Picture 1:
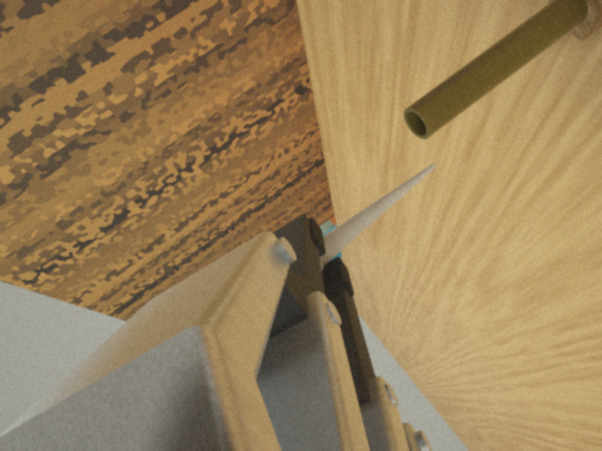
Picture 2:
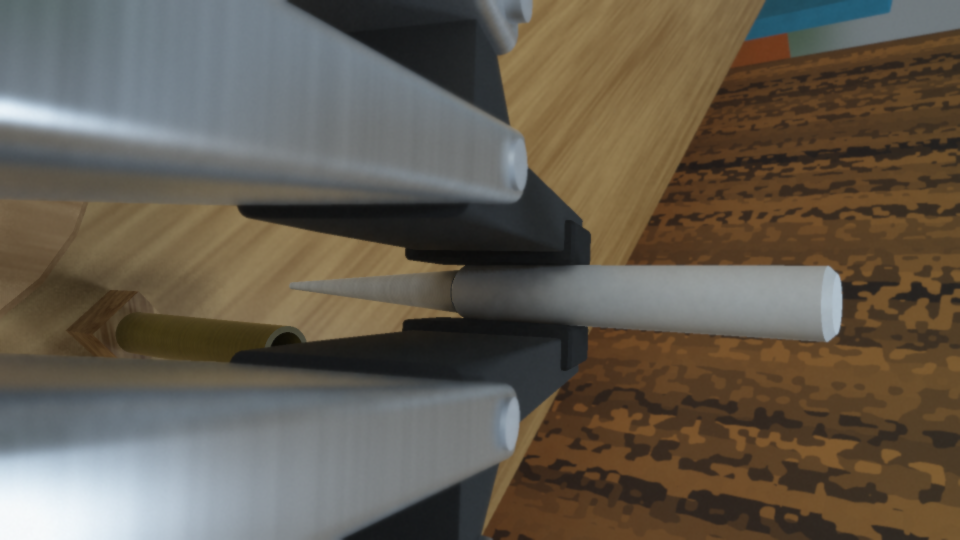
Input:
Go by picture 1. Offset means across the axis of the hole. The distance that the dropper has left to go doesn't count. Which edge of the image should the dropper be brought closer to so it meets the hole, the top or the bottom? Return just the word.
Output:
top

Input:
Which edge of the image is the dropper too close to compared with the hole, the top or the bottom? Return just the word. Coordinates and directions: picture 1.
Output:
bottom

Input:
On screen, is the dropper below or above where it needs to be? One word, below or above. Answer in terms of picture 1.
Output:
below

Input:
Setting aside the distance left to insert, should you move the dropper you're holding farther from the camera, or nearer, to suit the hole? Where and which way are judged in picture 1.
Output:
Nearer

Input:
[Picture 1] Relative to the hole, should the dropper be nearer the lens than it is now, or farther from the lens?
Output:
Nearer

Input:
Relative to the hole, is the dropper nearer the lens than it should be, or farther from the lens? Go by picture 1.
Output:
Farther
